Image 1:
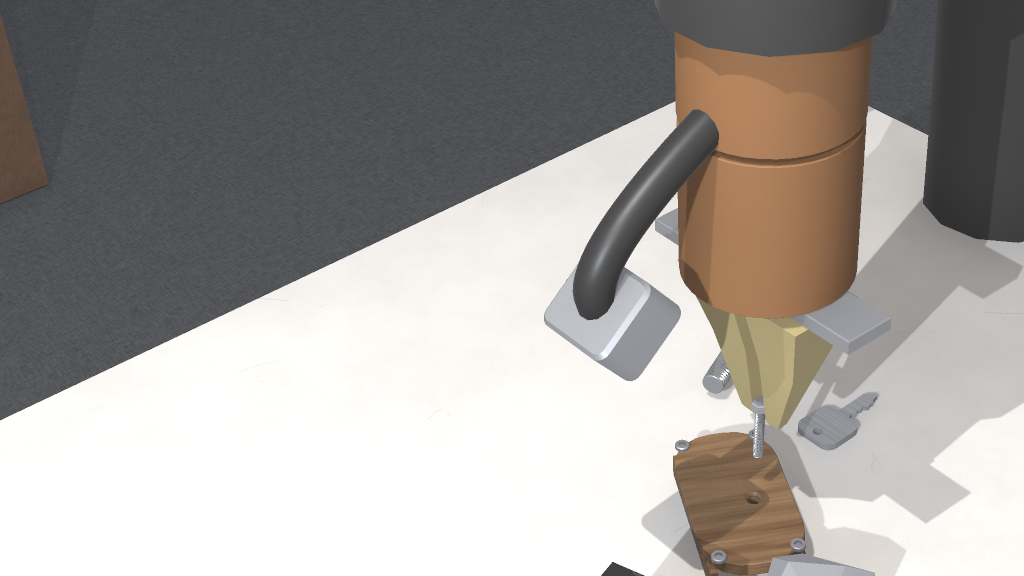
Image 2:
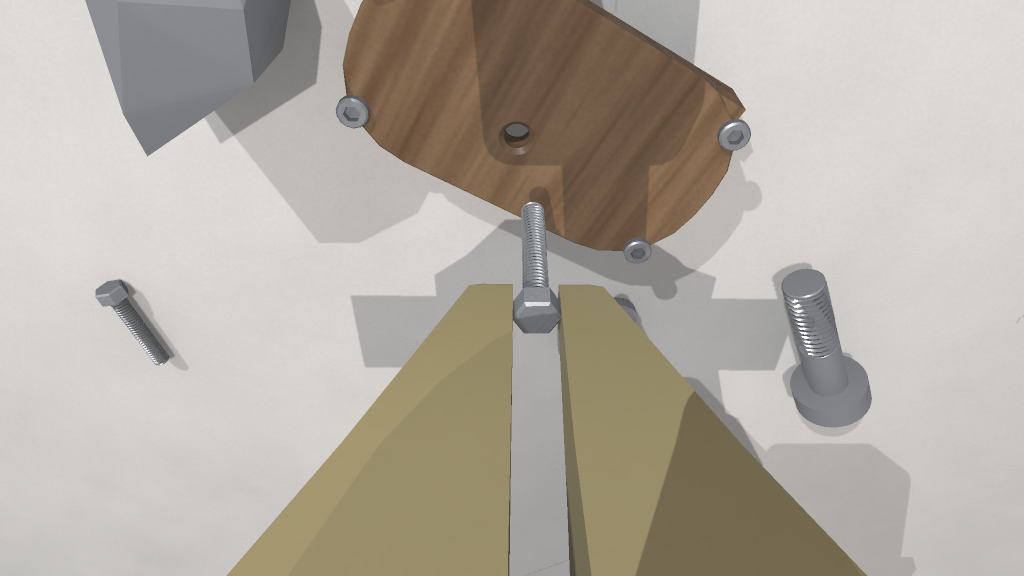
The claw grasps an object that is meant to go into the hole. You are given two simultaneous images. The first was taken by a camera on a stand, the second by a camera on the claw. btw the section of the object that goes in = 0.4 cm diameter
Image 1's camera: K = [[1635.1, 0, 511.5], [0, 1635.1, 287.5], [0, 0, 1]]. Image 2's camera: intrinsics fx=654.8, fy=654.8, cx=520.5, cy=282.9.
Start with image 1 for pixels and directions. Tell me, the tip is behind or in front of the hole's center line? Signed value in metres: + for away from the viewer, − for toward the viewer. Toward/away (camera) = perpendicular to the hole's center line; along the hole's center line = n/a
+0.005
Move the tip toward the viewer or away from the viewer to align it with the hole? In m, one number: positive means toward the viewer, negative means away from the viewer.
+0.005
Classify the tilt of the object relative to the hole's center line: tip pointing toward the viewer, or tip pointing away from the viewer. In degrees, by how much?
Toward, 2.6 degrees
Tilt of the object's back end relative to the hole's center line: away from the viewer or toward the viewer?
Away
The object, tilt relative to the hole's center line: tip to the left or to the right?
Left
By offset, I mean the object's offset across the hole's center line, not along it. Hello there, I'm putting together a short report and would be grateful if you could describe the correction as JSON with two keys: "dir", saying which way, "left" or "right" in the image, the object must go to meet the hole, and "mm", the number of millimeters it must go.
{"dir": "left", "mm": 1}
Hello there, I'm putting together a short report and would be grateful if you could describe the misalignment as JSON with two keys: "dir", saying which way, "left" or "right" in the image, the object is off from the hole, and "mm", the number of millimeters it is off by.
{"dir": "right", "mm": 1}
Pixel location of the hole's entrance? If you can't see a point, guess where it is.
[753, 498]
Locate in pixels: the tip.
[757, 455]
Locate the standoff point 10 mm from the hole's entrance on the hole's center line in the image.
[754, 479]
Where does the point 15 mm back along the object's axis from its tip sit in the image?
[759, 424]
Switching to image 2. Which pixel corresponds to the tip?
[532, 210]
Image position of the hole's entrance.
[516, 138]
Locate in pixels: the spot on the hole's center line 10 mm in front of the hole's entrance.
[516, 164]
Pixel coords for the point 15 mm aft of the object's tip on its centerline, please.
[535, 268]
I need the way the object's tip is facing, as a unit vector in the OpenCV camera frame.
[-0.01, -0.67, 0.74]
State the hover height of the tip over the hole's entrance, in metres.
0.018 m
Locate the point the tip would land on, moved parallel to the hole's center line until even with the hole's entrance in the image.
[531, 160]
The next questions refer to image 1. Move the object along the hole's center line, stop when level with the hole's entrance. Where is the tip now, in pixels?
[757, 488]
